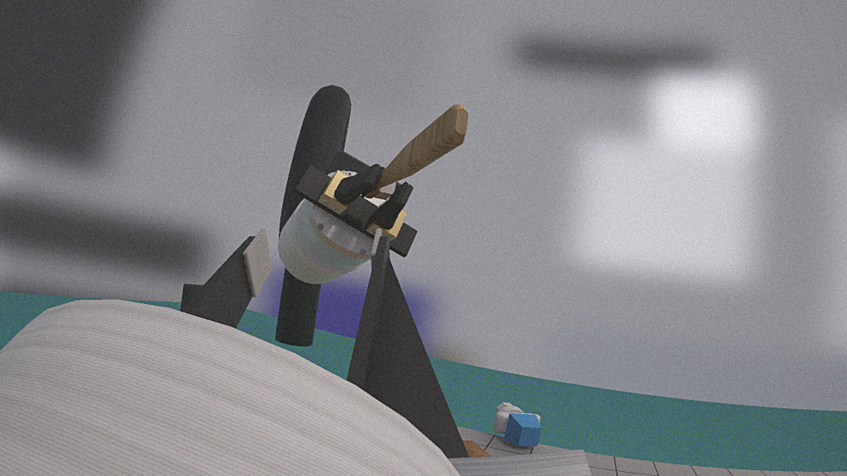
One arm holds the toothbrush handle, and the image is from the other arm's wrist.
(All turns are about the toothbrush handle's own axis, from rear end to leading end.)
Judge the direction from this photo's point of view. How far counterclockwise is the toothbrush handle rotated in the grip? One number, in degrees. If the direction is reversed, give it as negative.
20
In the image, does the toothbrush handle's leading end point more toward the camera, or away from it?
Toward
